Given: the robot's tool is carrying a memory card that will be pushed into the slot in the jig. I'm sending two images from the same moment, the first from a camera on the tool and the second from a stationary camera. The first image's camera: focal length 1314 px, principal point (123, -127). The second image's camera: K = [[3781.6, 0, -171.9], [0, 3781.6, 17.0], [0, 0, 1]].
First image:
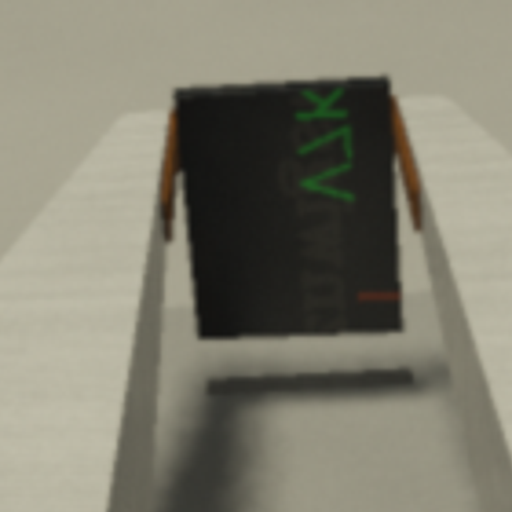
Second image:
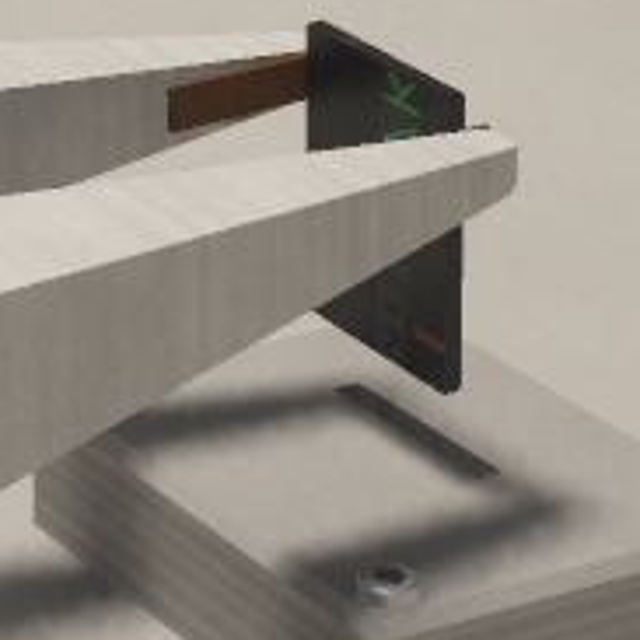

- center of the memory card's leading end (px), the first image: (299, 332)
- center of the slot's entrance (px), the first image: (308, 381)
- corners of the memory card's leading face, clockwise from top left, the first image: (197, 330), (401, 323), (403, 334), (197, 341)
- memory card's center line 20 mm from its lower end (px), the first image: (287, 181)
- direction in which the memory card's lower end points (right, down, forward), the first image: [0.10, 0.95, 0.28]
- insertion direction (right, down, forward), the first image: [0.12, 0.97, 0.23]
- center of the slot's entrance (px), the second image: (416, 429)
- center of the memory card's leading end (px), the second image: (381, 349)
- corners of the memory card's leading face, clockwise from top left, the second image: (306, 309), (323, 304), (460, 391), (443, 396)
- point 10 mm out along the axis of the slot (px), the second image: (419, 339)
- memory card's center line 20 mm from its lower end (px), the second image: (383, 168)
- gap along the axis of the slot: 10 mm
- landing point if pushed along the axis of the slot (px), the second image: (378, 436)
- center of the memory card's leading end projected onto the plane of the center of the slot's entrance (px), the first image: (306, 404)
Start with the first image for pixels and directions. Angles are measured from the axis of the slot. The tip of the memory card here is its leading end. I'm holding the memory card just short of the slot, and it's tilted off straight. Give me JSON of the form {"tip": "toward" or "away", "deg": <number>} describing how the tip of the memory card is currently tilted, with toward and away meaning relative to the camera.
{"tip": "away", "deg": 3}
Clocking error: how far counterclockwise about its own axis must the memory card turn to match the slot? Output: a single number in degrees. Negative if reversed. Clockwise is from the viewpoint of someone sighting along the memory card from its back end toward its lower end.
0
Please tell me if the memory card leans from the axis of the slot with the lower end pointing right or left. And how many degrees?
1° left
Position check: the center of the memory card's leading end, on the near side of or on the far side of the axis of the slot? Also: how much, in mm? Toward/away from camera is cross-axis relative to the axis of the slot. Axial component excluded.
4 mm to the near side
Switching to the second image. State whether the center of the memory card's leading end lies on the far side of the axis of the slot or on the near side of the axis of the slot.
near side
